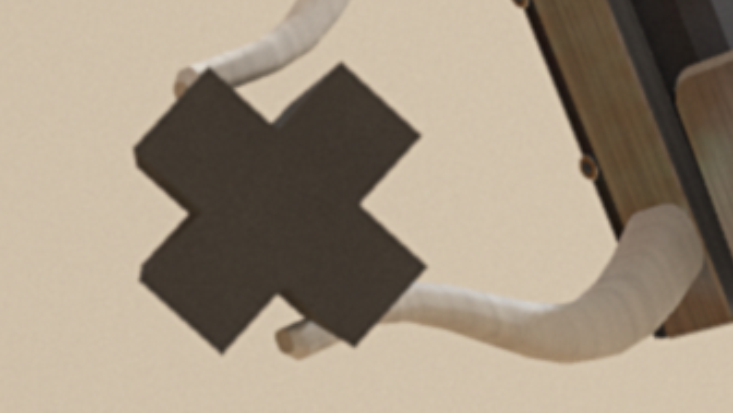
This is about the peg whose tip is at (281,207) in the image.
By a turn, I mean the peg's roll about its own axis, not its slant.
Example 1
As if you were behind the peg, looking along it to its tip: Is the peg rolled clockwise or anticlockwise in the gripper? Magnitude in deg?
Clockwise, 25°

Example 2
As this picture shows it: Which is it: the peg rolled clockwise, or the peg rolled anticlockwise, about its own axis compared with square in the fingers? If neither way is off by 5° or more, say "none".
Anticlockwise

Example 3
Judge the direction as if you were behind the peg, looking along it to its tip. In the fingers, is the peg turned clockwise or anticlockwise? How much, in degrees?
Clockwise, 25°
